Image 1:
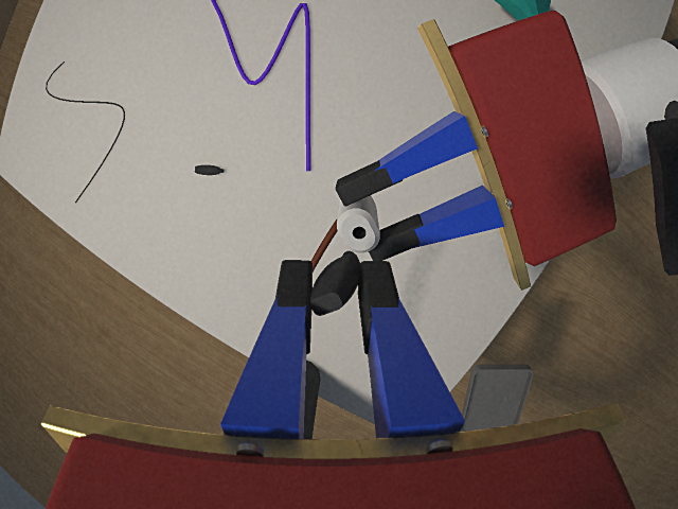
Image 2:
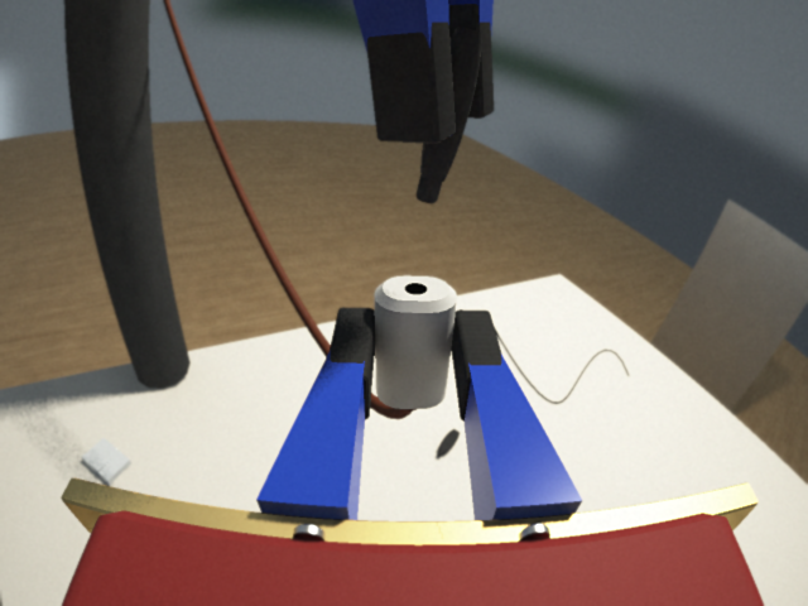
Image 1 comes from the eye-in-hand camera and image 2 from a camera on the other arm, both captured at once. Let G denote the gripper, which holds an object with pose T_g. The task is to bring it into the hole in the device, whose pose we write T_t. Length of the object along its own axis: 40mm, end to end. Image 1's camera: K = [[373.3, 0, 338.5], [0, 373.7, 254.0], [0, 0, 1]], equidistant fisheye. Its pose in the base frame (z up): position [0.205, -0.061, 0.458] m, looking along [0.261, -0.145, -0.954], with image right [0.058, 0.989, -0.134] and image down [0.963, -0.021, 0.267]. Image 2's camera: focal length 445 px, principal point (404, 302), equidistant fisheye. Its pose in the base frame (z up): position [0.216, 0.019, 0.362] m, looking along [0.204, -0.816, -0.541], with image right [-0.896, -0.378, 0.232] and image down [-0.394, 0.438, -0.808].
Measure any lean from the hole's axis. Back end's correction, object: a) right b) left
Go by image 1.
a
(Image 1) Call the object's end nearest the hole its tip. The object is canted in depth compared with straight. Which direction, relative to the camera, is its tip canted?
Away from the camera
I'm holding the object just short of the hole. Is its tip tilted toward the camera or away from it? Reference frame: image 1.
Away from the camera.
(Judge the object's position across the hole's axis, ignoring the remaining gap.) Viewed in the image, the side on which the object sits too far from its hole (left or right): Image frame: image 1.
Left
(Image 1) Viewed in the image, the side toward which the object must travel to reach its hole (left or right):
Right
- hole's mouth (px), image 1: (359, 232)
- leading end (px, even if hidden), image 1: (349, 257)
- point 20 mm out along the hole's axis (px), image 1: (359, 254)
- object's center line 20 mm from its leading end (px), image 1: (339, 276)
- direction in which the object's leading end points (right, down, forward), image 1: [0.18, -0.31, 0.93]
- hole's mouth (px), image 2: (415, 288)
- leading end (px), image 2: (426, 200)
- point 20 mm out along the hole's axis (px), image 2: (419, 214)
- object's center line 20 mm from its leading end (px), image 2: (446, 117)
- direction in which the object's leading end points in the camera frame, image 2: [-0.22, 0.85, 0.49]
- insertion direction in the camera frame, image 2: [-0.02, 0.84, 0.55]
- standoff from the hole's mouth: 22 mm
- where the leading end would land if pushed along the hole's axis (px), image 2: (421, 282)
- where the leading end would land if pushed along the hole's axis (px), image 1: (351, 232)
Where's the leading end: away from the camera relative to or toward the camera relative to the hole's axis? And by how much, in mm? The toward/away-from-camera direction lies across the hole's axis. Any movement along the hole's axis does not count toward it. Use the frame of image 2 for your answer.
away, 3 mm
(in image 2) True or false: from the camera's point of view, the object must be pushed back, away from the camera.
False
